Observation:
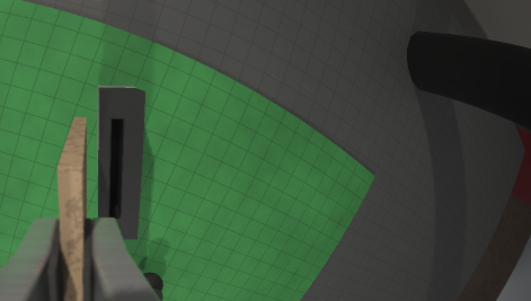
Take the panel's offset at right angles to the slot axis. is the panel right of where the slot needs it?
no
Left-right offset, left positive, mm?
19.8 mm
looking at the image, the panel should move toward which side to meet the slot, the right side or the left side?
the right side
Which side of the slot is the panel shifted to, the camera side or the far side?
The camera side, 4.4 mm.
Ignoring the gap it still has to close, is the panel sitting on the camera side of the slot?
Yes
